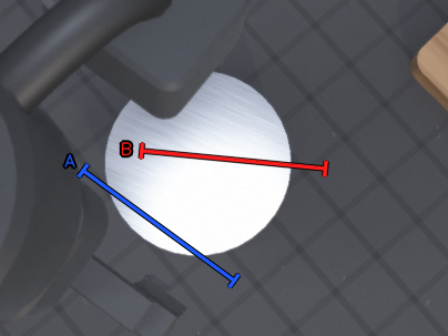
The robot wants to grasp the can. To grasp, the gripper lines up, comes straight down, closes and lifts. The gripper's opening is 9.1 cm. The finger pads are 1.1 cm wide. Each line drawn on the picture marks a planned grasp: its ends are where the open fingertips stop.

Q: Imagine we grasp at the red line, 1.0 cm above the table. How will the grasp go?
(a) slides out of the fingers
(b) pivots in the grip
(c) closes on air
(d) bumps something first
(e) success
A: d
